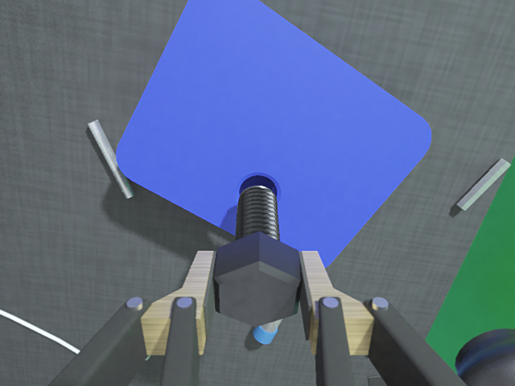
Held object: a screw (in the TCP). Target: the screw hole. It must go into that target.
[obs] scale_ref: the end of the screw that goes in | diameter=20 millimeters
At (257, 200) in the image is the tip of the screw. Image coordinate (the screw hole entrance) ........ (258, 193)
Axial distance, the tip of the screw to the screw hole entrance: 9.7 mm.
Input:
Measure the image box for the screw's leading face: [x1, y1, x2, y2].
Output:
[239, 185, 275, 214]
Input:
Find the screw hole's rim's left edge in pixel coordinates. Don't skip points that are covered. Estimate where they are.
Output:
(238, 193)
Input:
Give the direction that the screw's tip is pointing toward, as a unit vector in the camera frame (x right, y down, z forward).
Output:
[0.00, -0.57, 0.82]
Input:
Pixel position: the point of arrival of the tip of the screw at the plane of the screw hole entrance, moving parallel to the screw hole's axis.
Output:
(257, 192)
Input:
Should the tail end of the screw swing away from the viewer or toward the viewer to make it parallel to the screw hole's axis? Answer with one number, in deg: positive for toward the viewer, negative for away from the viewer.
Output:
+10
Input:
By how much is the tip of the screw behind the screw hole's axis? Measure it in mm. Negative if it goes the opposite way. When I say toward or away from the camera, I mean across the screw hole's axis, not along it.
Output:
-1
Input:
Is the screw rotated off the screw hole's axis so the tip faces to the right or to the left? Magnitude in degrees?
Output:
0°
